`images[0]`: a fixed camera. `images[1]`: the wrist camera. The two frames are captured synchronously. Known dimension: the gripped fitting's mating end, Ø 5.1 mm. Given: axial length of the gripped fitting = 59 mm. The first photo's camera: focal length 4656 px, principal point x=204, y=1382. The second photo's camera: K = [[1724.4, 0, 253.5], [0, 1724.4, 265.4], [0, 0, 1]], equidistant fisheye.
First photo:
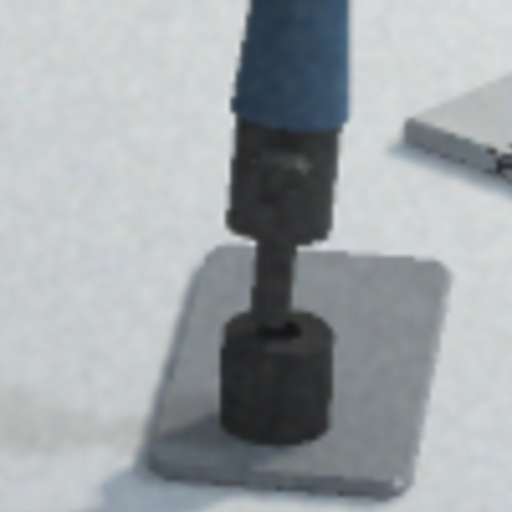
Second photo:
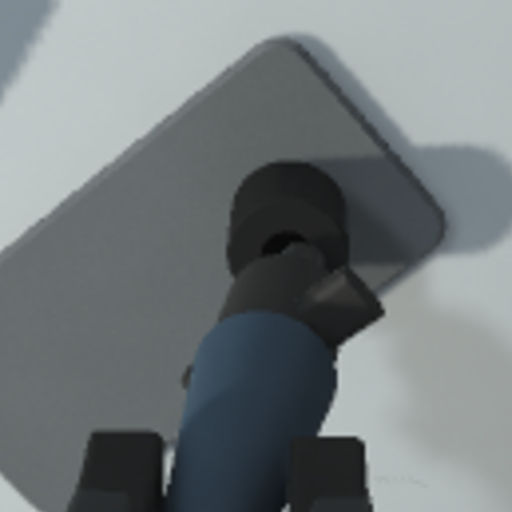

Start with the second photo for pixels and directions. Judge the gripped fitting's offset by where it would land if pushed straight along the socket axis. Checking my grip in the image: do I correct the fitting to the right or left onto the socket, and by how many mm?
Left, 2 mm
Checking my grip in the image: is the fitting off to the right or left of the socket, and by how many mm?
Right, 2 mm
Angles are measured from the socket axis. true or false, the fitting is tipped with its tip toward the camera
true
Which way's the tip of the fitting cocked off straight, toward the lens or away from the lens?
Toward
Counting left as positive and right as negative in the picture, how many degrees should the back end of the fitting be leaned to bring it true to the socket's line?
-8°
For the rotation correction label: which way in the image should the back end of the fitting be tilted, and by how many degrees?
Right, 8°
